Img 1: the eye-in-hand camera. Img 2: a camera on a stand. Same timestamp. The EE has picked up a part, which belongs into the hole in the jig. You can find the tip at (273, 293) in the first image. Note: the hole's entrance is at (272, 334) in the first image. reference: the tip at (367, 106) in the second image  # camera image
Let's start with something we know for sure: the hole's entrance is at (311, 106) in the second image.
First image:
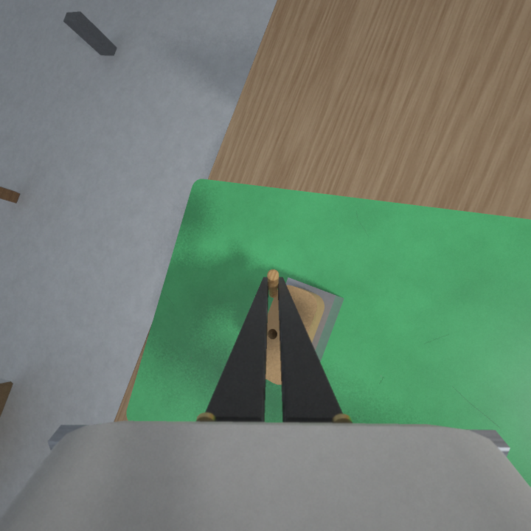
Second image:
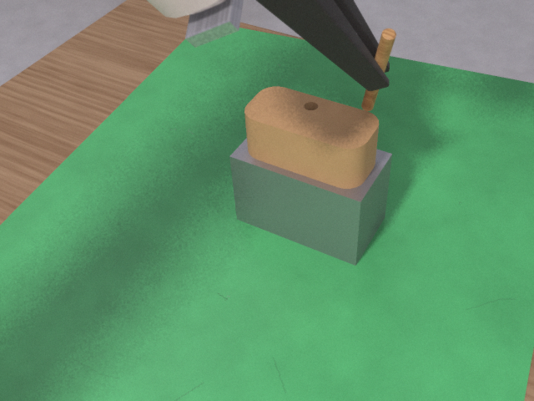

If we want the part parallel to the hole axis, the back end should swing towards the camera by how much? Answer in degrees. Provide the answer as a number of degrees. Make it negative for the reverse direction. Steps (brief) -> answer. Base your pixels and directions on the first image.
Tip at (273, 293)
50 mm back along its center line: (273, 279)
If it were straight, that would be at (243, 288)
The difference has a component of 27.3 px nearer to the camera
At about 1.52 px/mm, that's 27.3 / 1.52 = 18.0 mm
Its back end leans asin(18.0 / 50) = 21° that way, so its tip points further from the camera
Answer: -21
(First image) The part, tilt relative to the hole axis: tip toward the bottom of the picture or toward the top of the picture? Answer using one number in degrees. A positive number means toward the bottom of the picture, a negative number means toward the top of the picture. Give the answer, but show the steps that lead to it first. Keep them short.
Tip at (273, 293)
50 mm back along its center line: (273, 279)
If it were straight, that would be at (243, 288)
The difference has a component of 8.6 px toward the top of the picture
At about 1.65 px/mm, that's 8.6 / 1.65 = 5.2 mm
Its back end leans asin(5.2 / 50) = 6° that way, so its tip points toward the bottom of the picture
Answer: 6
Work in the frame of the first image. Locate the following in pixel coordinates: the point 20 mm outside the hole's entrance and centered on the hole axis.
(262, 336)
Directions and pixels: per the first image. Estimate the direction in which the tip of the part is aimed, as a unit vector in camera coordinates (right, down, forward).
[0.03, 0.27, 0.96]
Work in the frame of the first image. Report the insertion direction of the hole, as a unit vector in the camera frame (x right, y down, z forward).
[0.38, 0.15, 0.91]
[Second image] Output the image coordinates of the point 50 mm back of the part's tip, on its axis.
(384, 48)
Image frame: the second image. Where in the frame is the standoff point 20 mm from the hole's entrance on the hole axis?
(311, 75)
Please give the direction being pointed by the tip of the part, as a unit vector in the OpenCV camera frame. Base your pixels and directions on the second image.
[-0.02, 0.41, 0.91]
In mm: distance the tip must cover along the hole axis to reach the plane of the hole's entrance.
2.1 mm
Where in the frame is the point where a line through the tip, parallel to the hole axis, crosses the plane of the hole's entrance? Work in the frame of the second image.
(366, 110)
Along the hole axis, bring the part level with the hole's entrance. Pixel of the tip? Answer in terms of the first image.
(274, 293)
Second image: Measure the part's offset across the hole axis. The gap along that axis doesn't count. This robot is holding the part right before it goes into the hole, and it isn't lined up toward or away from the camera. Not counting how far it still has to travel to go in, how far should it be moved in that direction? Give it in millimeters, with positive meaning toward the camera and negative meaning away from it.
-2.3 mm
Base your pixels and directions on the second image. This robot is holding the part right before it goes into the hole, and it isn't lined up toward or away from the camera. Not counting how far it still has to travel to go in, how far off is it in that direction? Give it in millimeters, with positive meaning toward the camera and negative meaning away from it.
+2.3 mm
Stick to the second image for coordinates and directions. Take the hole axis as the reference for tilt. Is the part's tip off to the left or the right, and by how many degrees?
The left, 6°
